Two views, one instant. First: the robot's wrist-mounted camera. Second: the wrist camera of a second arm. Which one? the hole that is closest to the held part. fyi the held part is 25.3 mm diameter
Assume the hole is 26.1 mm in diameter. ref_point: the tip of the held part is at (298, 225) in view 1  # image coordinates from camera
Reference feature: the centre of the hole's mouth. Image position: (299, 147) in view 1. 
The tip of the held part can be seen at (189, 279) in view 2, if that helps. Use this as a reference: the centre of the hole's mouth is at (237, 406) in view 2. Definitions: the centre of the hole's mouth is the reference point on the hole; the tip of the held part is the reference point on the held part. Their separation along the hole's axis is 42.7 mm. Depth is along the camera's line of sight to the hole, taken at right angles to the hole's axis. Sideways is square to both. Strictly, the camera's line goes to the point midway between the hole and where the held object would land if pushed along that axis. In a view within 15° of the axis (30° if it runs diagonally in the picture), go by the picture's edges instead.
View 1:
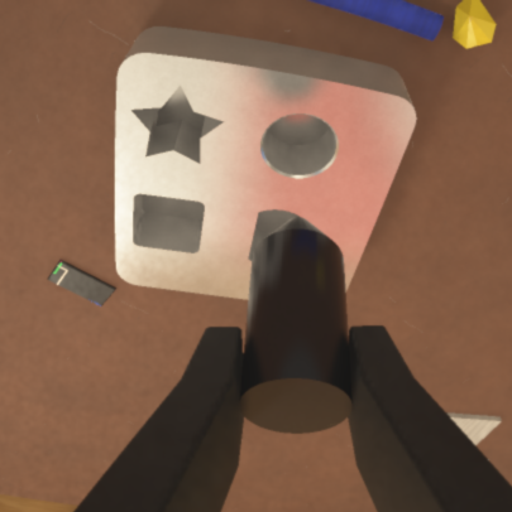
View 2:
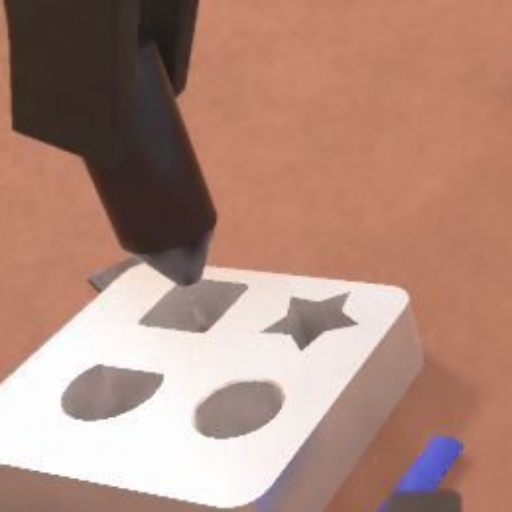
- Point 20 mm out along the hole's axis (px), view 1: (301, 180)
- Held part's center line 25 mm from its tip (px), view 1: (297, 289)
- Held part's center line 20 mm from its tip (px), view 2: (161, 210)
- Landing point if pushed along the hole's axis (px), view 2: (239, 403)
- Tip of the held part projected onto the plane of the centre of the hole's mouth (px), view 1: (295, 147)

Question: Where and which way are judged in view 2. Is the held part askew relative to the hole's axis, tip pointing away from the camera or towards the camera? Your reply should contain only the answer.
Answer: Towards

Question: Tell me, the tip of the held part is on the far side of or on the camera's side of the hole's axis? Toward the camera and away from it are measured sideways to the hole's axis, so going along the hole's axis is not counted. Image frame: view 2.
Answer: Far side

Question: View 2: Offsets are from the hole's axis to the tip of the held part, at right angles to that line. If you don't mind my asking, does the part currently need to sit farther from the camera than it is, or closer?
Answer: closer
